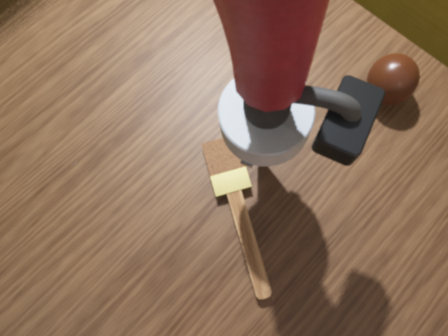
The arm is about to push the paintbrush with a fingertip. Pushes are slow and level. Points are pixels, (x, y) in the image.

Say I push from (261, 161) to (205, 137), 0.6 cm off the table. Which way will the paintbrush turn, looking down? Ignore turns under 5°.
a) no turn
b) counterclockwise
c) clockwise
b
